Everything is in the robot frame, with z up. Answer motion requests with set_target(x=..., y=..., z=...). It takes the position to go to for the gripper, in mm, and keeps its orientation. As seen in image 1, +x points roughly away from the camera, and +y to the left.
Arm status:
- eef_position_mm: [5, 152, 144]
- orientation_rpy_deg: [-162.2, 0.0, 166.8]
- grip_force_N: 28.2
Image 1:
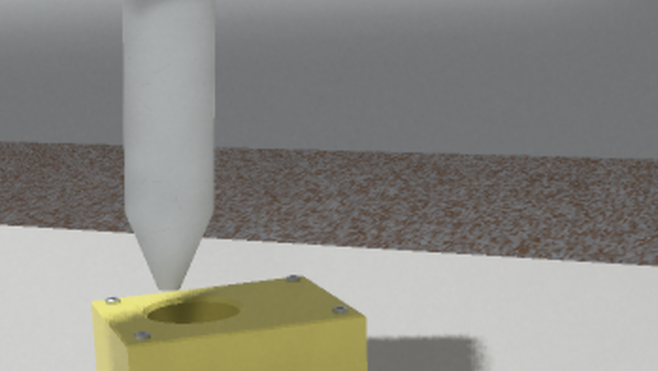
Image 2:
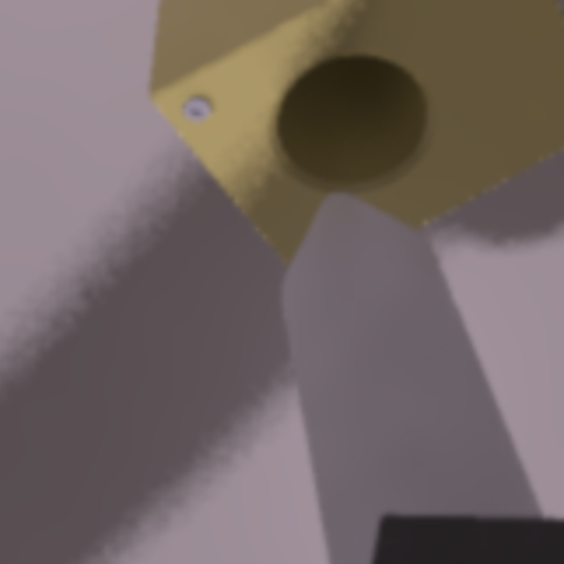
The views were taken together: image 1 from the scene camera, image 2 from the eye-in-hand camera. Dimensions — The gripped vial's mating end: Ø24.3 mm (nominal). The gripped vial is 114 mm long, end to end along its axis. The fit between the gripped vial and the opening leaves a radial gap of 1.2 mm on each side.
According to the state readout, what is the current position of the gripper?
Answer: [5, 152, 144]
